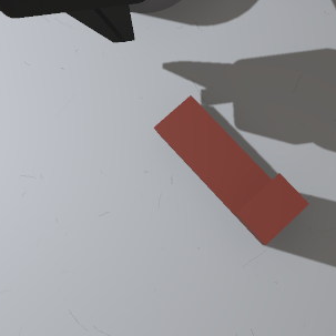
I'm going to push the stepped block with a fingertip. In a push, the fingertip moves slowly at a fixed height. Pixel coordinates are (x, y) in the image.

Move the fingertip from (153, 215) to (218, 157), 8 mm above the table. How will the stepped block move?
It slides, and turns clockwise by about 25° (seen from above).
